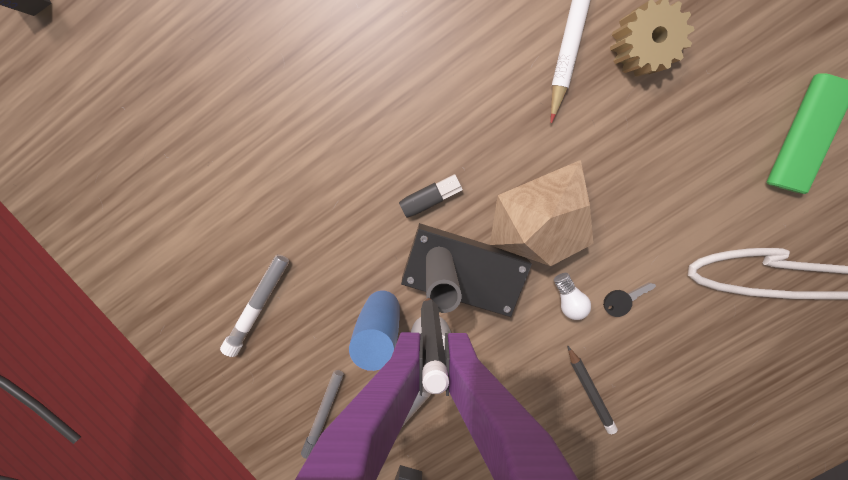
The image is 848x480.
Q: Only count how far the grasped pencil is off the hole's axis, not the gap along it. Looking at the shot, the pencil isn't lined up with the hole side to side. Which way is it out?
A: Left

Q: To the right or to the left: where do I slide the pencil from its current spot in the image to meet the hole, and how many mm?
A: To the right, 8 mm

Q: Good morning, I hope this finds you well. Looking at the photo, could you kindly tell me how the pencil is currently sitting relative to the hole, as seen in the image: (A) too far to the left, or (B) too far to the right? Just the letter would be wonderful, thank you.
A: A

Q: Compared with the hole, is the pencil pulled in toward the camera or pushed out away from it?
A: Pulled in

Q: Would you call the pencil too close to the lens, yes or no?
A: Yes

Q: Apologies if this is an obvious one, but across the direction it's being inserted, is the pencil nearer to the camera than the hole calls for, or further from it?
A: nearer

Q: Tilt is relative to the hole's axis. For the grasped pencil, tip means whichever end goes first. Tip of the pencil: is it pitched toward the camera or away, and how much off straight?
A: Away, 2°

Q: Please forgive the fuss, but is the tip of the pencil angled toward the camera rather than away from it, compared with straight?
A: No

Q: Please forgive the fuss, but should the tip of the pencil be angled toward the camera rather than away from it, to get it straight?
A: Yes
